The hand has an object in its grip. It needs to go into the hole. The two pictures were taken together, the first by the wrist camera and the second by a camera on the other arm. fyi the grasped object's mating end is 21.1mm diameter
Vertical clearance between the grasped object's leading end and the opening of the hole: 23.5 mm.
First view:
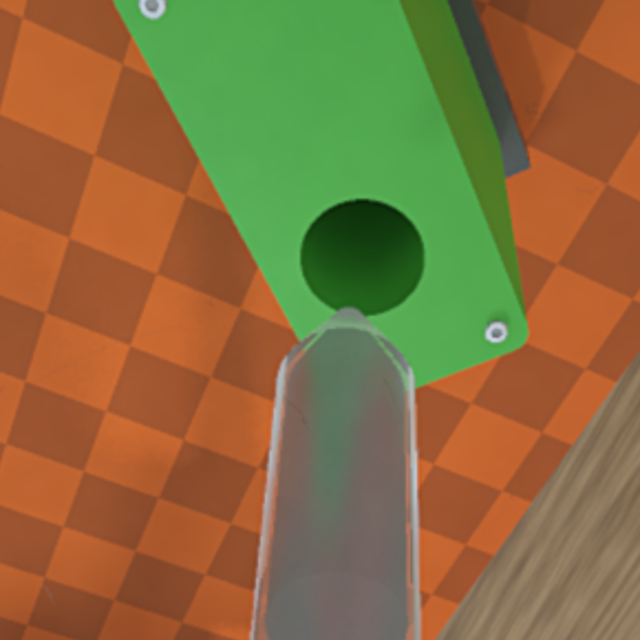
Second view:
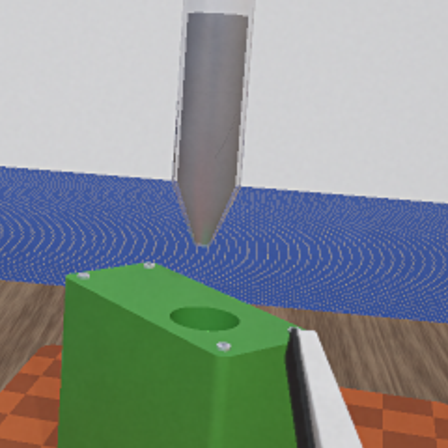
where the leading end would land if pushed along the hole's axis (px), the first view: (350, 250)
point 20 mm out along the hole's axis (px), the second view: (209, 257)
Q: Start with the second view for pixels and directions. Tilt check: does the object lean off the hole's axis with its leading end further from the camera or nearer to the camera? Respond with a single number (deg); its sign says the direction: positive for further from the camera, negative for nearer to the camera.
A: +0.5
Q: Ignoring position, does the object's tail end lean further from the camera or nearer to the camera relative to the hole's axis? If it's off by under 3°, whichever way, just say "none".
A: none
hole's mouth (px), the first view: (362, 259)
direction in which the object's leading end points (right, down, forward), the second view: [-0.05, 0.98, 0.21]
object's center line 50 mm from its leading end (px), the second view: (213, 84)
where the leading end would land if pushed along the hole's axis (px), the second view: (196, 316)
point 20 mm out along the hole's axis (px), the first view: (361, 320)
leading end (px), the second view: (202, 244)
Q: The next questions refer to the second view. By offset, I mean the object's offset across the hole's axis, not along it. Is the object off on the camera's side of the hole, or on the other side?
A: the other side
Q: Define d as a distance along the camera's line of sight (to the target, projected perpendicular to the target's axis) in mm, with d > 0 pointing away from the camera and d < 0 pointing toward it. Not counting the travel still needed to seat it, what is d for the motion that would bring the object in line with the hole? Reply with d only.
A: -1.0
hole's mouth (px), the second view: (204, 318)
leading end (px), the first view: (348, 322)
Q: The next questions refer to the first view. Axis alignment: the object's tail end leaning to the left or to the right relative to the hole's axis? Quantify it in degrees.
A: left, 0.5°
